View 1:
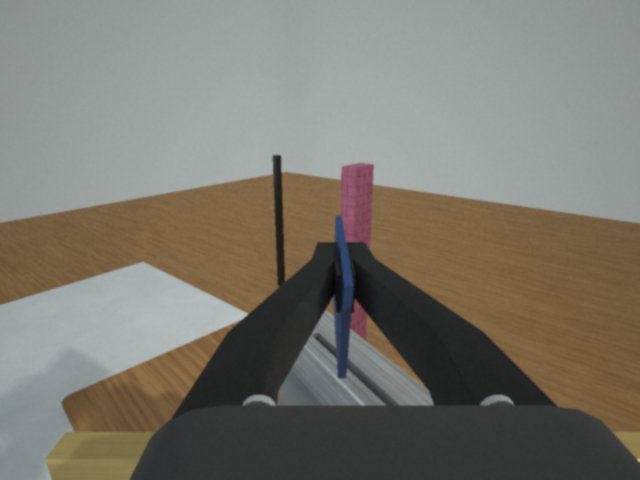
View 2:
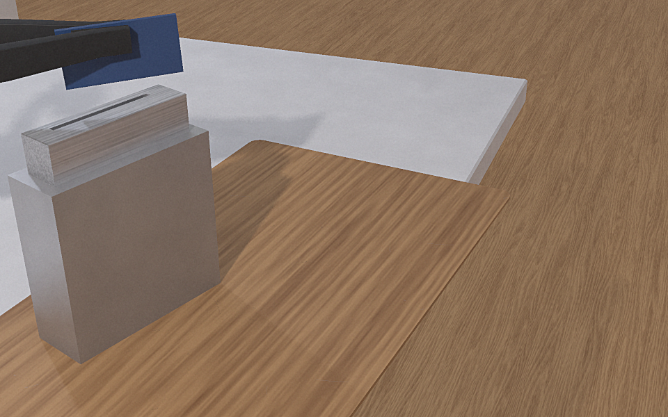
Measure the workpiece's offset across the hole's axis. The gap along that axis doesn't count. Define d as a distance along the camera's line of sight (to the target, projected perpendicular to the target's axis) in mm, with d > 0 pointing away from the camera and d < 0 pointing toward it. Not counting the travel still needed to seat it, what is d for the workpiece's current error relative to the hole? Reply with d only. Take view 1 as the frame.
15.3
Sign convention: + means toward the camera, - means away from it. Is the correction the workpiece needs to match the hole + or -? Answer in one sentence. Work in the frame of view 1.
The correction is +.
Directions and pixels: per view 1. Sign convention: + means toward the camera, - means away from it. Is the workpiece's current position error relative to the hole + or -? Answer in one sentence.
The error is -.
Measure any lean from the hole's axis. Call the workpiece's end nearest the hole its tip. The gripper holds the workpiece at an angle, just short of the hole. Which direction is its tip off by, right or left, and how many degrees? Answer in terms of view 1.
Left, 2 degrees
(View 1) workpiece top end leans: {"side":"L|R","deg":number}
{"side":"R","deg":2}
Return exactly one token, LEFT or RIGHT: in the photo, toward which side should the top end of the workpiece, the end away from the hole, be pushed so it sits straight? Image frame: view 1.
LEFT
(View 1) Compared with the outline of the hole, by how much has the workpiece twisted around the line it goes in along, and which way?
Clockwise, 32°.
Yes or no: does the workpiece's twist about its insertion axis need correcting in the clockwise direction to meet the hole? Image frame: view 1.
No
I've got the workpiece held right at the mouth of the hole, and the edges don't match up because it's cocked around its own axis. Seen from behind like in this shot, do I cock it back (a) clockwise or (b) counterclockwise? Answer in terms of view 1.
b
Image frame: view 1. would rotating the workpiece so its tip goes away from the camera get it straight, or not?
no
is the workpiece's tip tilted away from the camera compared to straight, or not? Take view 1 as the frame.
yes
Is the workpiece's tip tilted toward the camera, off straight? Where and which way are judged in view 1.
No.
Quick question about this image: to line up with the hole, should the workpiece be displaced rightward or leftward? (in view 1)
It should be displaced rightward.
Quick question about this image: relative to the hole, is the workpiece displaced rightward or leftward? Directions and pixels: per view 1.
It's displaced leftward.
